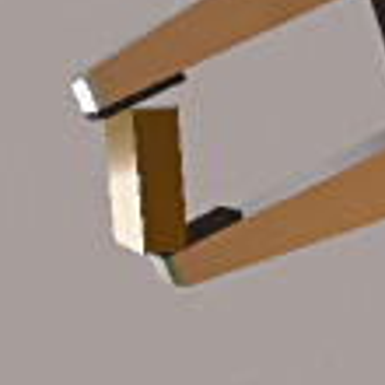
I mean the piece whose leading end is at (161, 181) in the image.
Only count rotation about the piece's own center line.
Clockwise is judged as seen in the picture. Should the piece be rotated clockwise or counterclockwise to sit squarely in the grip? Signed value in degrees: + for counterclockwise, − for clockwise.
19.6

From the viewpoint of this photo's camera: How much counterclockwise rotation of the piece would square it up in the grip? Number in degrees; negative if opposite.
19.6

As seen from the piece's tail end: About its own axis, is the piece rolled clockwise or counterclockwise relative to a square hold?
counterclockwise

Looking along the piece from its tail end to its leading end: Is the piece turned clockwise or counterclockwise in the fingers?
counterclockwise
